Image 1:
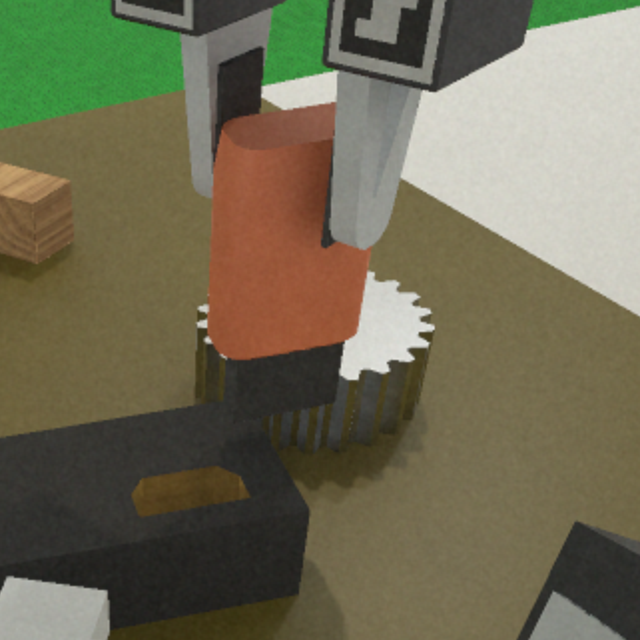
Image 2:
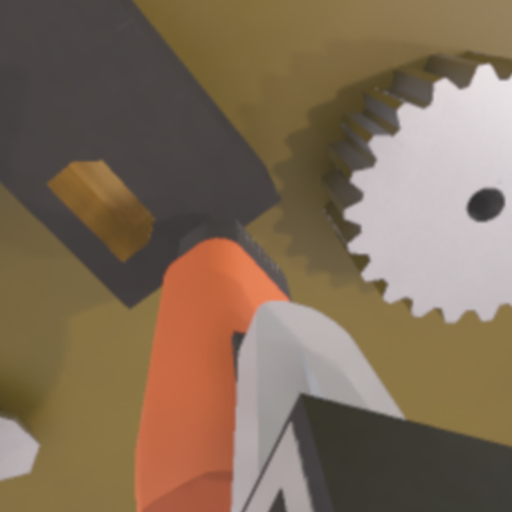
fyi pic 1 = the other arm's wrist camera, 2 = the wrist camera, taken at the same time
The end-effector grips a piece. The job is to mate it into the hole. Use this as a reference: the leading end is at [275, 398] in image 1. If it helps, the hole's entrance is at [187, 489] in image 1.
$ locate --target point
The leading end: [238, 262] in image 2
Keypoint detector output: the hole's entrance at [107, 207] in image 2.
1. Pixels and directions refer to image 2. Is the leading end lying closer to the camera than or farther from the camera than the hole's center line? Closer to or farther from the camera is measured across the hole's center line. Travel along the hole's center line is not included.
Farther
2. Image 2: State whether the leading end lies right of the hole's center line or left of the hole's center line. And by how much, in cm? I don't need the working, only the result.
2.39 cm right
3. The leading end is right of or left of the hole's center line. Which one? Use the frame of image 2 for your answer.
Right
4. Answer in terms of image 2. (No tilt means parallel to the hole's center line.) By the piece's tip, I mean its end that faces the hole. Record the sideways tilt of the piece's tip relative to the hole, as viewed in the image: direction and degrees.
Right, 2.4°
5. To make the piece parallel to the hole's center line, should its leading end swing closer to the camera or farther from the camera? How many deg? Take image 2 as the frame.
1.2° farther
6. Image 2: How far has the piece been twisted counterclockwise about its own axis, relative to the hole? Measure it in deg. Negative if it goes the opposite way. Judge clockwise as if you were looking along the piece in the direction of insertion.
1.2
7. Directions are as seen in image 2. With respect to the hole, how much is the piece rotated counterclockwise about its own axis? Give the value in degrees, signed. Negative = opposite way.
1.2
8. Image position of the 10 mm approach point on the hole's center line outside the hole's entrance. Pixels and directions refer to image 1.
[188, 443]
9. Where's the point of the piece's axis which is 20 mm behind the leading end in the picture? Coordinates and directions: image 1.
[285, 301]
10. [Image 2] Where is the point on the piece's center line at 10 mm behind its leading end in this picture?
[241, 295]
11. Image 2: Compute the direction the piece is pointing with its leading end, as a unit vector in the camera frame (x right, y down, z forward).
[0.04, -0.36, 0.93]
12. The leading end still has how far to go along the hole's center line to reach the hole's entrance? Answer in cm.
0.68 cm
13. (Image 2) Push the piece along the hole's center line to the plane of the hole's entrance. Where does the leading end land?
[234, 244]
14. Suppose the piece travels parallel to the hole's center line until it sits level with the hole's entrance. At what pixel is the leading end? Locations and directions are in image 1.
[272, 429]
